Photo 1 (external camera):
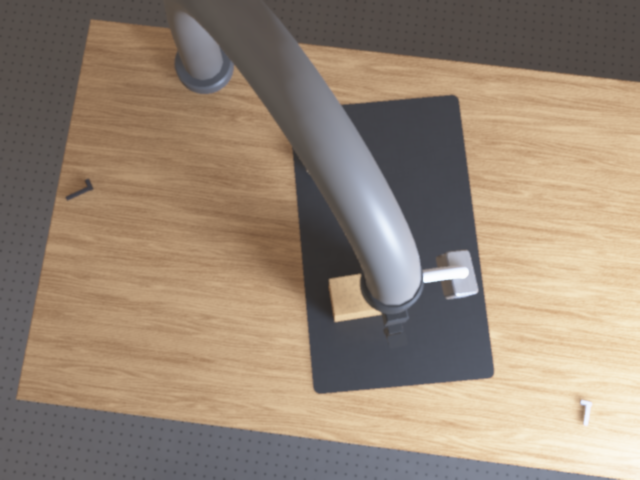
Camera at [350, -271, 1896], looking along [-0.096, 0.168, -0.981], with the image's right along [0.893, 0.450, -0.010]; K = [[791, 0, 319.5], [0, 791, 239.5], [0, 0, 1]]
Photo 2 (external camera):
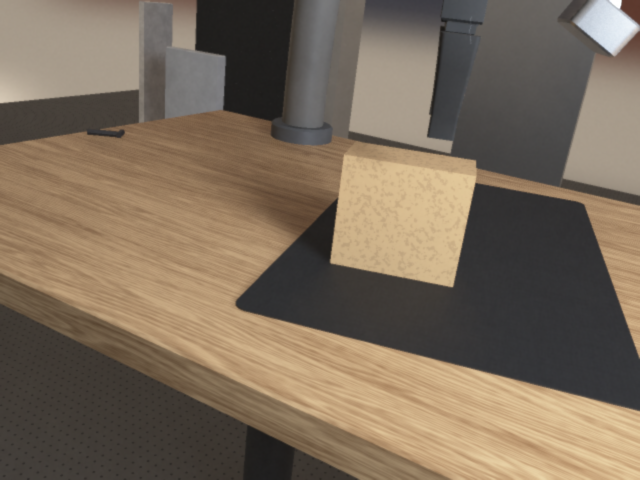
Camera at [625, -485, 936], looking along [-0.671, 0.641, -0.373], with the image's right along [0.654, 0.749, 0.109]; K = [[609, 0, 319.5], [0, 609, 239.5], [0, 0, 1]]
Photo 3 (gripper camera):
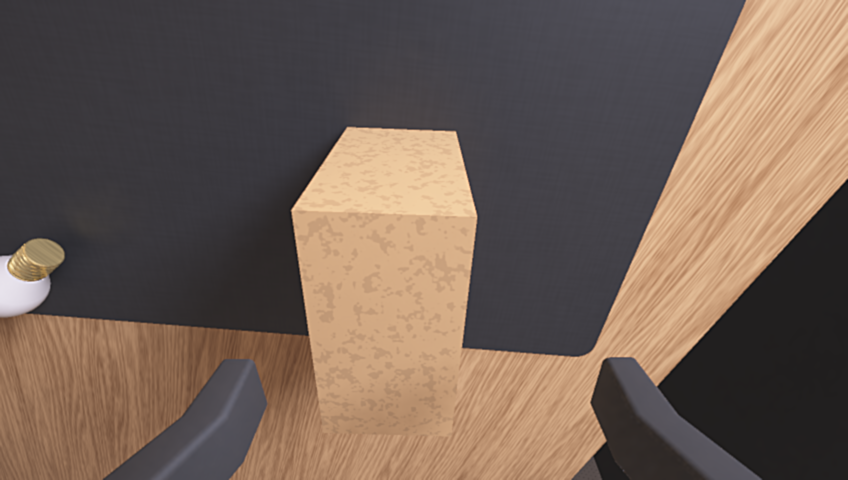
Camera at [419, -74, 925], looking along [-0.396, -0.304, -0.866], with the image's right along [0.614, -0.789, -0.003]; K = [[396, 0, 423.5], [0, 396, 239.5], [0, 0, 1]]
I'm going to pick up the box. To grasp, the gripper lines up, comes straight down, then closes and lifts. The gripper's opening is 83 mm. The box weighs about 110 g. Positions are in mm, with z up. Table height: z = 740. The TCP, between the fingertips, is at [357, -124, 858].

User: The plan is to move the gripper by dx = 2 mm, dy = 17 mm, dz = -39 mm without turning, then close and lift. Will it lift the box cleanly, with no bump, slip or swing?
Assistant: Yes

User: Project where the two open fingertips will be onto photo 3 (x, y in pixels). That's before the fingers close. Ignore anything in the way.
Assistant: [258, 257] and [519, 256]

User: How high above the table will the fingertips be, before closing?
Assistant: 79 mm
